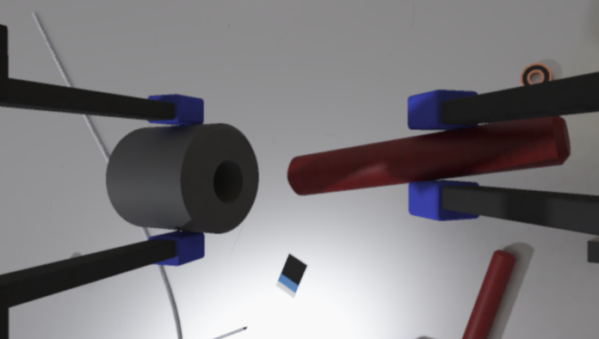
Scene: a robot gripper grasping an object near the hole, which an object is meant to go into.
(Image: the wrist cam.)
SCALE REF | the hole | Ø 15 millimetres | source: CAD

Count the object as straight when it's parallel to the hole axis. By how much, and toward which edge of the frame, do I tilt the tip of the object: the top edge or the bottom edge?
7° toward the top edge
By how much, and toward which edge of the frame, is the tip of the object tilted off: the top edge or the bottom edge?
7° toward the bottom edge
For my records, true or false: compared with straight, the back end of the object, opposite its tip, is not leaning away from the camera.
True
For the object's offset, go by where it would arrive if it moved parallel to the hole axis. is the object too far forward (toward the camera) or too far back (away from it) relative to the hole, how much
too far forward, 1.0 mm
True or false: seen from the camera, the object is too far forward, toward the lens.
True
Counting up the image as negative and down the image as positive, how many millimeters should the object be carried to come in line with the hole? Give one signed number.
+2.1 mm
